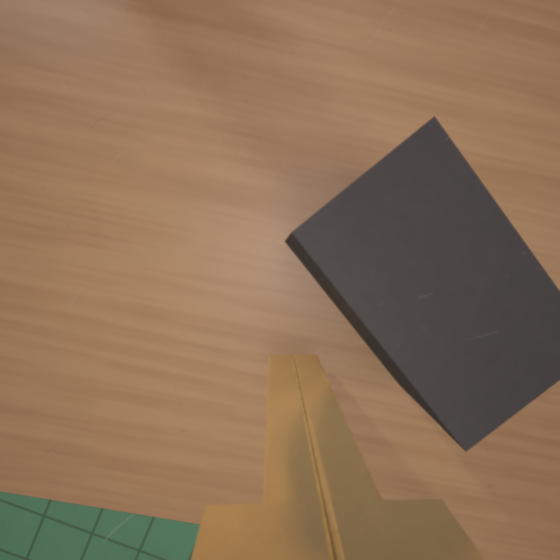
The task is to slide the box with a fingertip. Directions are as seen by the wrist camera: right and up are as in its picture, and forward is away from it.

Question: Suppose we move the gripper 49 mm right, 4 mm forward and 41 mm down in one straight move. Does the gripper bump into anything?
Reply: No

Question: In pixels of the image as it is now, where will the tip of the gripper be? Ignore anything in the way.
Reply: (386, 440)

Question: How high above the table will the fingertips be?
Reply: 9 mm

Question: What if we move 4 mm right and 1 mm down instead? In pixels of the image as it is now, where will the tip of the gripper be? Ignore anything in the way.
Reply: (301, 366)
